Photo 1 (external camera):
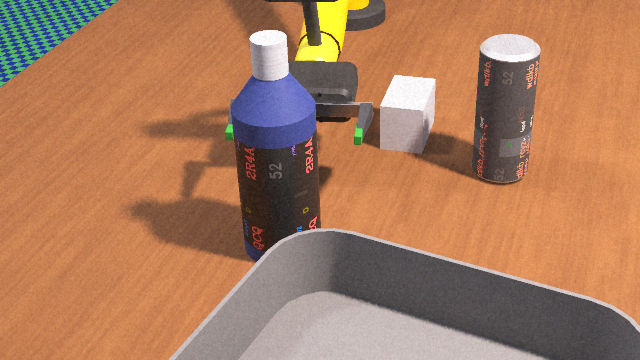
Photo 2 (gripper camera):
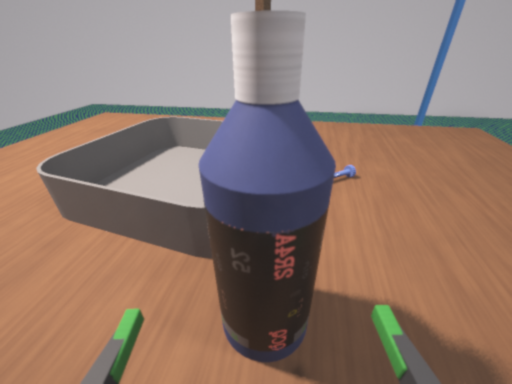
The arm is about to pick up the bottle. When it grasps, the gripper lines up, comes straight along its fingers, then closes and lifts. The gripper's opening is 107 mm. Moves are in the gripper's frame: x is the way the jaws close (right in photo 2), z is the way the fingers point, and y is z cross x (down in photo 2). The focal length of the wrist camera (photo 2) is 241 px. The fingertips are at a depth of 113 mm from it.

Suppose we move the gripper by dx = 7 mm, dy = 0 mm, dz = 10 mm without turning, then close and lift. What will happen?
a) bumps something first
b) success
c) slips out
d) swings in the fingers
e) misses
e
